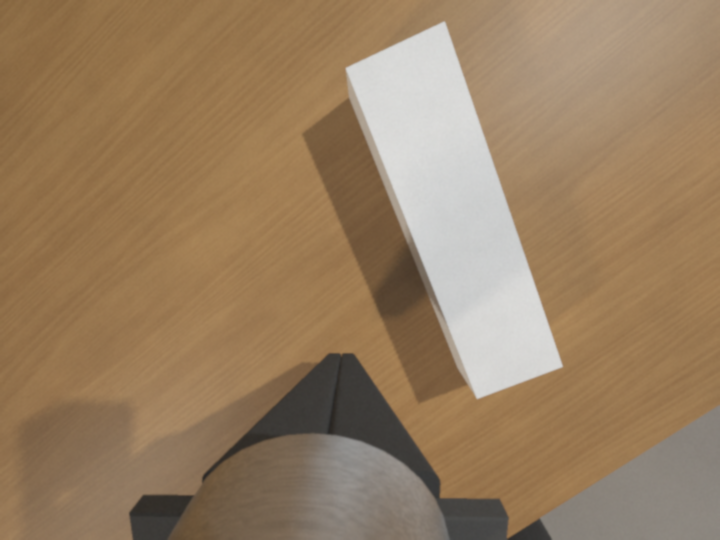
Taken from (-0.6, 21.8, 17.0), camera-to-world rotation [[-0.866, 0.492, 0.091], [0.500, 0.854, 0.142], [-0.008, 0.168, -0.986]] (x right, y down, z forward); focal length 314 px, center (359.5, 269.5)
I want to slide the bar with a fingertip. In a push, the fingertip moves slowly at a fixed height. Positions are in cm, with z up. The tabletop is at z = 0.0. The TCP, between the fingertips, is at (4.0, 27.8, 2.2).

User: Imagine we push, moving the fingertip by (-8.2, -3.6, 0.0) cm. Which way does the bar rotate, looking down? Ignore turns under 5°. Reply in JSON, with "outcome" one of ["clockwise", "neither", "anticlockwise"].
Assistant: {"outcome": "neither"}

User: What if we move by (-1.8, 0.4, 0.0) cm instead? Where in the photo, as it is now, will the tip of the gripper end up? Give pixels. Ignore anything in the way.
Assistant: (376, 356)
